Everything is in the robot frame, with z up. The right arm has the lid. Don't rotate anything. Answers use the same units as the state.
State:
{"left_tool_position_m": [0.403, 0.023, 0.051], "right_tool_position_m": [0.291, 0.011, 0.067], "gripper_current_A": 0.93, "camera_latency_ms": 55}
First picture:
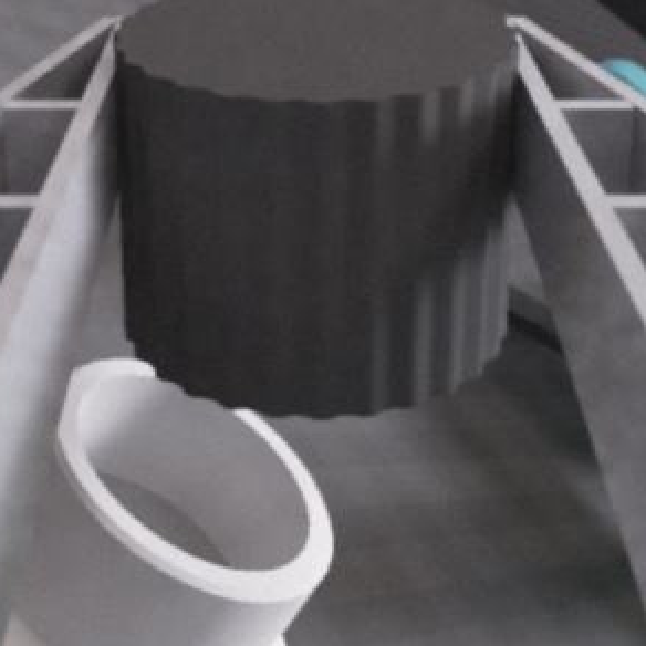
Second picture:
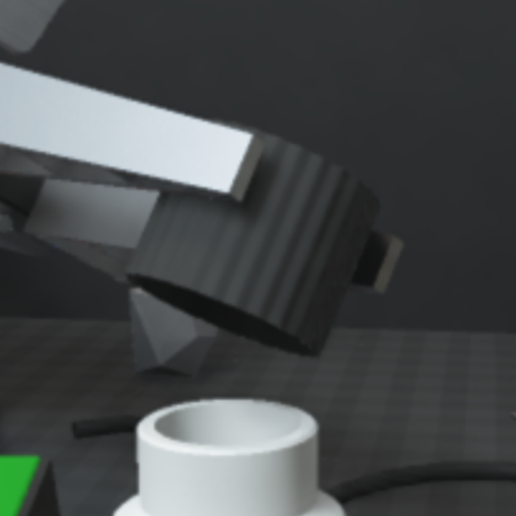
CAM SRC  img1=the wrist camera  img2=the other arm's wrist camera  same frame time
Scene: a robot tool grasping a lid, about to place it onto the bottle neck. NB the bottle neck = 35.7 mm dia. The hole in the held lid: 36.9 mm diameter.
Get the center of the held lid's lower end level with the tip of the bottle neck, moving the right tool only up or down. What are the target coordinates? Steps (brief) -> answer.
Now at [0.291, 0.011, 0.067]
Move by [0.000, 0.000, -0.022]
x: 0.291 + 0.000 = 0.291
y: 0.011 + 0.000 = 0.011
z: 0.067 - 0.022 = 0.045
Final answer: [0.291, 0.011, 0.045]
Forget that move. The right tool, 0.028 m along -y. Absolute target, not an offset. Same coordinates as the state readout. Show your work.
Now at [0.291, 0.011, 0.067]
Move by [0.000, -0.028, 0.000]
x: 0.291 + 0.000 = 0.291
y: 0.011 - 0.028 = -0.017
z: 0.067 + 0.000 = 0.067
Final answer: [0.291, -0.017, 0.067]
